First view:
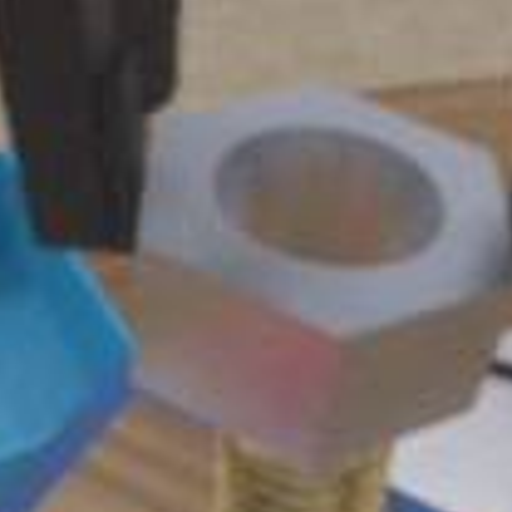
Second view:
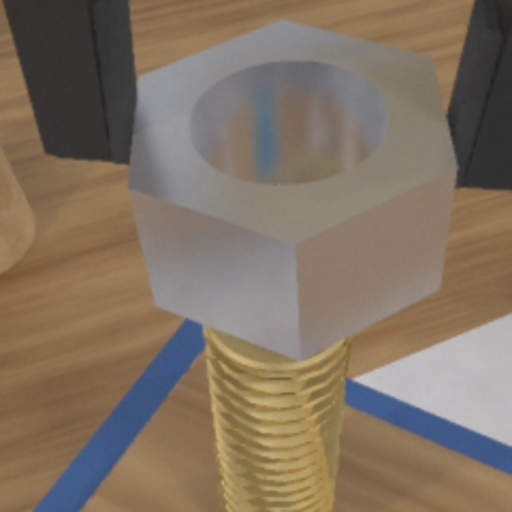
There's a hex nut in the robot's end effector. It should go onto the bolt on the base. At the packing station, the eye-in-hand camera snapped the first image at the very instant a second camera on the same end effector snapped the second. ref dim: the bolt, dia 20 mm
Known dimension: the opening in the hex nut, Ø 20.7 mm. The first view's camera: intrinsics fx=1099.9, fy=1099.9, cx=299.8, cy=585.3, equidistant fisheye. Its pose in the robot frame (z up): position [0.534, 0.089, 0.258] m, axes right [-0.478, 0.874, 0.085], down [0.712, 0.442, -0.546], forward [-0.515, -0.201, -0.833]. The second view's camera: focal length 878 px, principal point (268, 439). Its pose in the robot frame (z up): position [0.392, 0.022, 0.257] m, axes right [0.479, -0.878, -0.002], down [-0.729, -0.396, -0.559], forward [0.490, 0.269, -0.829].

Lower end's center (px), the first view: (302, 328)
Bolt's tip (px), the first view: (311, 398)
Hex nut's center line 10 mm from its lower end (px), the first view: (318, 251)
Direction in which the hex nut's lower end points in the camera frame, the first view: [-0.14, 0.54, 0.83]
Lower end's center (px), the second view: (293, 242)
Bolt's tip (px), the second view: (278, 309)
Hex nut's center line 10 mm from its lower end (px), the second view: (290, 174)
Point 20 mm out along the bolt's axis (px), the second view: (279, 184)
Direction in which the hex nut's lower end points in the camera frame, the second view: [0.06, 0.56, 0.82]
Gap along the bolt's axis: 10.8 mm
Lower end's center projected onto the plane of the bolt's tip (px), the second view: (292, 304)
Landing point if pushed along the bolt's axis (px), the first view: (293, 402)

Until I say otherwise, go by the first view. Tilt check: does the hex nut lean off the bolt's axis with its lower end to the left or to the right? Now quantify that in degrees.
Left, 3 degrees

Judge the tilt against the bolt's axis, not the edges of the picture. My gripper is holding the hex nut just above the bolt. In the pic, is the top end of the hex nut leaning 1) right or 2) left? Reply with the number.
1

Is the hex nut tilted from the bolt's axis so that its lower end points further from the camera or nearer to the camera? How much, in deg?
0 degrees

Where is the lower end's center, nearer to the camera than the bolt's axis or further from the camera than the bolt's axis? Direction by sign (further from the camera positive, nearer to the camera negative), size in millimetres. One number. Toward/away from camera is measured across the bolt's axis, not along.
-0.9

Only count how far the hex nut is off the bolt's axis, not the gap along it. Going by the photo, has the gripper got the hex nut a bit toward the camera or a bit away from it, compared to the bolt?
A bit toward the camera, 0.9 mm.

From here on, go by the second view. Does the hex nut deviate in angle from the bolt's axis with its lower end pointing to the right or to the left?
Right

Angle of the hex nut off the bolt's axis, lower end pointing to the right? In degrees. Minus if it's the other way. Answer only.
3
